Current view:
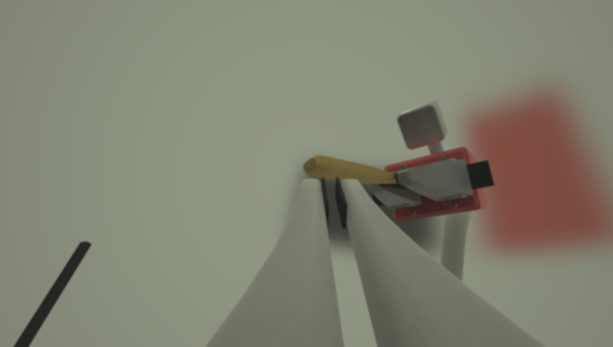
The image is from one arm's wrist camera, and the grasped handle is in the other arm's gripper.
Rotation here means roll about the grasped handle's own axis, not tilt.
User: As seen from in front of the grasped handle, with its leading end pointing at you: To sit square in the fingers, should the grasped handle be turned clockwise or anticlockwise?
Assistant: clockwise
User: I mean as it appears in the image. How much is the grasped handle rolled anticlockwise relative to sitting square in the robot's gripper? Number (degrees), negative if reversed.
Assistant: 21
